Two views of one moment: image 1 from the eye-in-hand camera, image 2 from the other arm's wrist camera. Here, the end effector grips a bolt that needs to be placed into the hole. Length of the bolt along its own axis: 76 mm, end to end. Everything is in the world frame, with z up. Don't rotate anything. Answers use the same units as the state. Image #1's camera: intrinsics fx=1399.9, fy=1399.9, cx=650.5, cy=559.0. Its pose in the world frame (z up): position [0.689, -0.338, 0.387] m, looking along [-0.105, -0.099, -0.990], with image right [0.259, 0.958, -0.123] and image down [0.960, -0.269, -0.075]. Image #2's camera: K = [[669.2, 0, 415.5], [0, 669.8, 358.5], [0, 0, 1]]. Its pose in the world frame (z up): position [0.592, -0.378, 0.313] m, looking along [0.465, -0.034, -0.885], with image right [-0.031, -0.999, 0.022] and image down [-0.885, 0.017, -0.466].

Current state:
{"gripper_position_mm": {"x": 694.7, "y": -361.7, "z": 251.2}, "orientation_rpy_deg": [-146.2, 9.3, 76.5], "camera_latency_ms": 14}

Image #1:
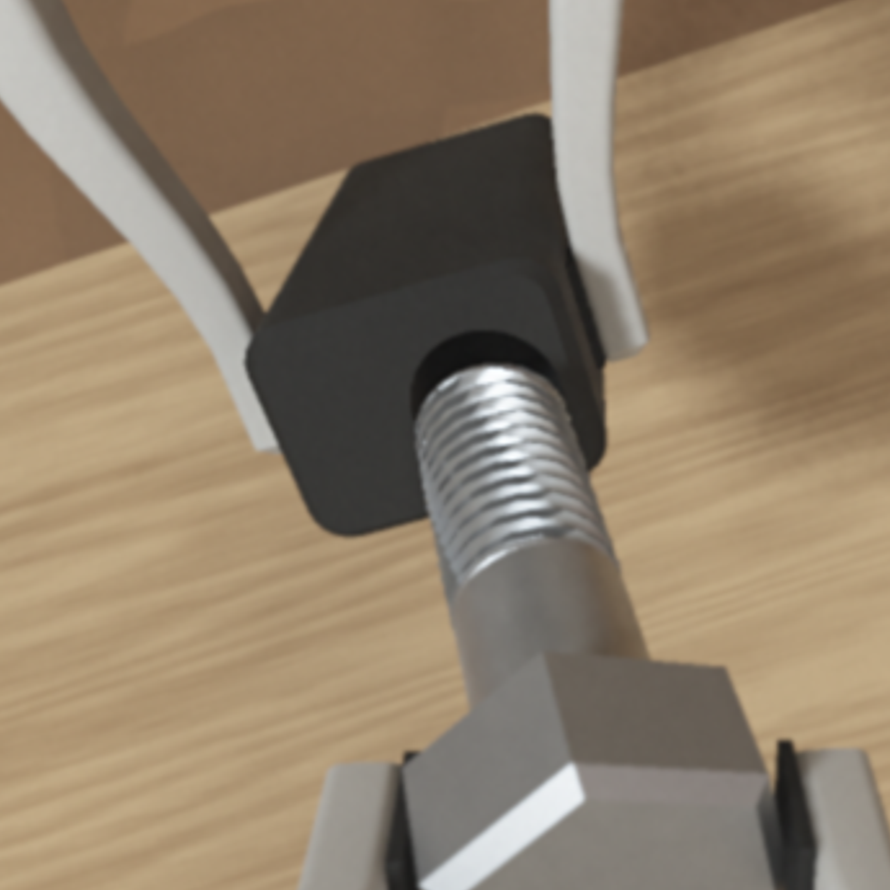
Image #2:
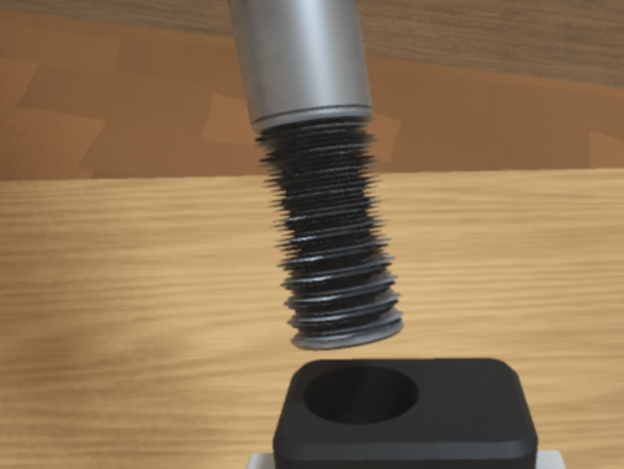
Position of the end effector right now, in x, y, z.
{"x": 694.7, "y": -361.7, "z": 251.2}
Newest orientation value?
[-146.2, 9.3, 76.5]
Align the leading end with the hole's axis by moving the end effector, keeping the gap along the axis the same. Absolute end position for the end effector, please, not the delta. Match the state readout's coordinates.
{"x": 695.8, "y": -363.3, "z": 250.4}
